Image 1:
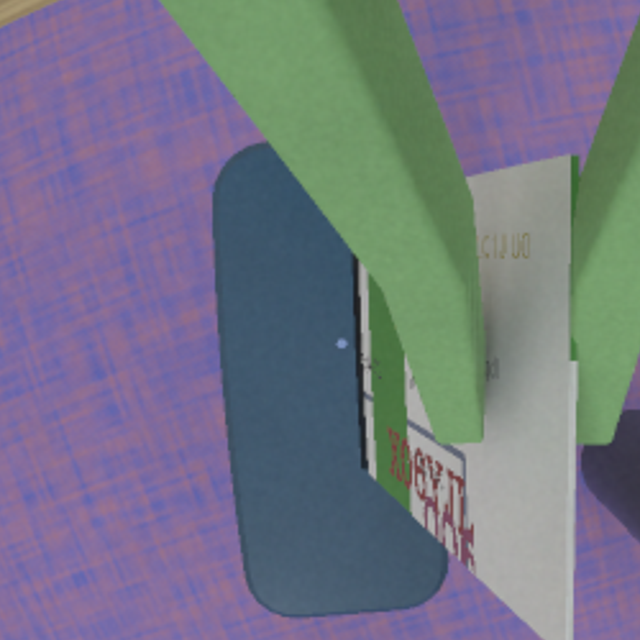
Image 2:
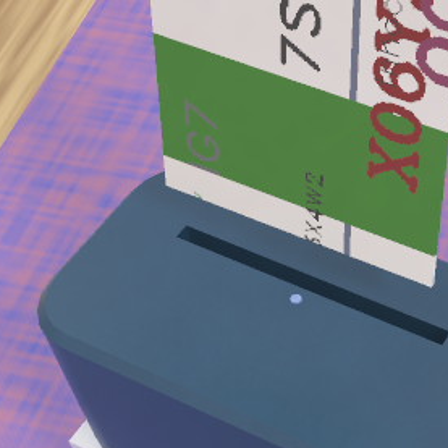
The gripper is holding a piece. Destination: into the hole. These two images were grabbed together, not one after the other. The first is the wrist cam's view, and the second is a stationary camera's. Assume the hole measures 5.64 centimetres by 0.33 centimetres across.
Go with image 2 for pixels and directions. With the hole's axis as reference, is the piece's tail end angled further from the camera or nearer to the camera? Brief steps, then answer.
Leading end at [295, 234]
30 mm back along its center line: [295, 75]
If it were straight, that would be at [271, 100]
The difference has a component of 26.0 px further from the camera
At about 4.35 px/mm, that's 26.0 / 4.35 = 6.0 mm
Its tail end leans asin(6.0 / 30) = 12° that way, so its leading end points nearer to the camera
So: further

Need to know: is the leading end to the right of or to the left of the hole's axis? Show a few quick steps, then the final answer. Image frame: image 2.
Leading end at [295, 234], hole at [308, 282]
Gap along the axis ≈ 12.0 mm
Pushed straight in, it lands at [302, 278]
Its miss has a component of 5.3 px to the left
Scale that way ≈ 5.51 px/mm
Offset = 5.3 / 5.51 = 1.0 mm
So: left

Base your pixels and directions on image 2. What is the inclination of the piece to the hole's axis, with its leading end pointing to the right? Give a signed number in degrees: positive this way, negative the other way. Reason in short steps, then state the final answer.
Leading end at [295, 234]
30 mm back along its center line: [295, 75]
If it were straight, that would be at [271, 100]
The difference has a component of 28.6 px to the right
At about 6.51 px/mm, that's 28.6 / 6.51 = 4.4 mm
Its tail end leans asin(4.4 / 30) = 8° that way, so its leading end points to the left
So: -8

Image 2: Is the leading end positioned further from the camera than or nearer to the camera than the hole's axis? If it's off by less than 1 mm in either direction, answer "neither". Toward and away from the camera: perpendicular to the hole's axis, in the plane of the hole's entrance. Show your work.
Leading end at [295, 234], hole at [308, 282]
Gap along the axis ≈ 12.0 mm
Pushed straight in, it lands at [302, 278]
Its miss has a component of 5.3 px further from the camera
Scale that way ≈ 4.2 px/mm
Offset = 5.3 / 4.2 = 1.3 mm
So: further

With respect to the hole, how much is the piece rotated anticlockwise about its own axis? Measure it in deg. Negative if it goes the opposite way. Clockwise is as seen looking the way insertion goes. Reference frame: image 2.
0
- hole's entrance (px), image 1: [362, 342]
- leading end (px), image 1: [363, 341]
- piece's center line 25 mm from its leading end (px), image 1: [399, 355]
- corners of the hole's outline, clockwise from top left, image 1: [351, 210], [367, 209], [376, 468], [361, 469]
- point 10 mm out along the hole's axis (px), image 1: [362, 348]
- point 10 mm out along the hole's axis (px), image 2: [302, 246]
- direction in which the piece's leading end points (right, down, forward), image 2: [-0.09, 0.73, 0.67]
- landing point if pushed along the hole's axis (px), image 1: [364, 335]

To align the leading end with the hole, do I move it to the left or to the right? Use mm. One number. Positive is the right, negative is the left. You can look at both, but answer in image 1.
-0.4
